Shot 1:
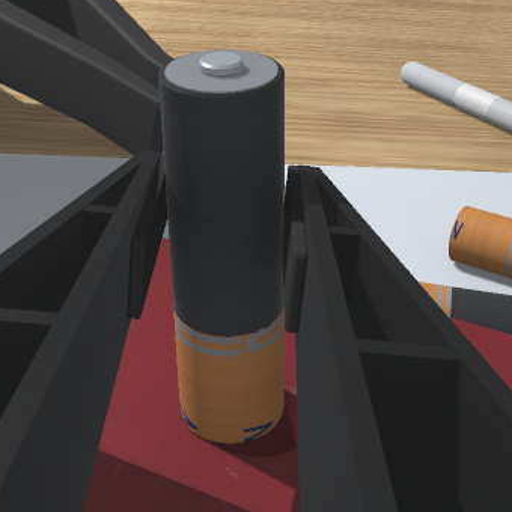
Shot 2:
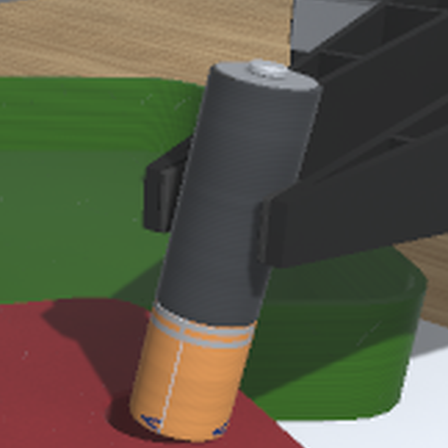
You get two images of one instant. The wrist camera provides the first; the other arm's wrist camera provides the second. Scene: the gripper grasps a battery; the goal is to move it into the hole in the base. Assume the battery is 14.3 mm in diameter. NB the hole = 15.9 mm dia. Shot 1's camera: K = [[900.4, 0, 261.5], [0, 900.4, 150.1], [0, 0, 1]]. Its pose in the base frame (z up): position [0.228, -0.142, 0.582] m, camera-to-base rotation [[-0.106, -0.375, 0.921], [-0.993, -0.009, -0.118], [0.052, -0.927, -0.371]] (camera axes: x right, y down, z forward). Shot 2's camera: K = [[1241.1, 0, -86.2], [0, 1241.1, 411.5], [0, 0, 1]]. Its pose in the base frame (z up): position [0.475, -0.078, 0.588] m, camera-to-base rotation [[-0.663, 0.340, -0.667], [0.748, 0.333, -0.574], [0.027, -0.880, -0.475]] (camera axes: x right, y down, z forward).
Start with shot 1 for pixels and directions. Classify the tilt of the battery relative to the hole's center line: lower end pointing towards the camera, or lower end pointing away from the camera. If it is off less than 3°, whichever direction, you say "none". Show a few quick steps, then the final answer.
If it were straight, the battery would be seen about 52° from end-on
It's seen about 47° from end-on
Its tail end leans 52 - 47 = 5° towards the camera, so its lower end points away from the camera
=> away
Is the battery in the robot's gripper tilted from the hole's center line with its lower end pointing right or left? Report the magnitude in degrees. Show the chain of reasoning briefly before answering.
Lower end at [232, 407]
50 mm back along its center line: [221, 69]
If it were straight, that would be at [249, 58]
The difference has a component of 25.8 px left
At about 8.66 px/mm, that's 25.8 / 8.66 = 3.0 mm
Its tail end leans asin(3.0 / 50) = 3° that way, so its lower end points right
=> 3° right
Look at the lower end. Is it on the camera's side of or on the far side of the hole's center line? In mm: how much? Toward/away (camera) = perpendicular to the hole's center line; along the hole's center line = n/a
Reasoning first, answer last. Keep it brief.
Shot 1: lower end at [232, 407], hole at [256, 414]
Shot 2: lower end at [177, 418], hole at [159, 414]
Let g be the gap along the axis, d the offset away from shot 1's camera, and s the offset to the right in shot 1
s ≈ -3.4 mm
In shot 1 it looks 0.7 mm out along the axis: 0.79 g + 0.62 d + 0.01 s = 0.7
In shot 2 it looks -0.2 mm out along the axis: 0.89 g - 0.38 d + 0.27 s = -0.2
Solving: g = 0.8 mm, d = 0.1 mm
=> 0.1 mm to the far side
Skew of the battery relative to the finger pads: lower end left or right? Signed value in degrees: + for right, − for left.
+6
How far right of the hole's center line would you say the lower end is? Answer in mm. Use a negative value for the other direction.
-3.4
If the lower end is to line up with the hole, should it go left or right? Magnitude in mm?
3.4 mm right
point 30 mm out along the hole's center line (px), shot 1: [268, 219]
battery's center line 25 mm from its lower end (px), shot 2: [218, 258]
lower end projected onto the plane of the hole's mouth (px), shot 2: [176, 423]
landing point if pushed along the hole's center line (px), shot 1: [231, 412]
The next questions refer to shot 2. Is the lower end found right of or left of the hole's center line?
right
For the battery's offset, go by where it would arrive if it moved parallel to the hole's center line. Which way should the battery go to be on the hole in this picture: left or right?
left
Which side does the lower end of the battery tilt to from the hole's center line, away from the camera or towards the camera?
towards
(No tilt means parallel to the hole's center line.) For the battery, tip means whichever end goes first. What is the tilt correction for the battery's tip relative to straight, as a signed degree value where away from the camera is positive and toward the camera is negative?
+2°
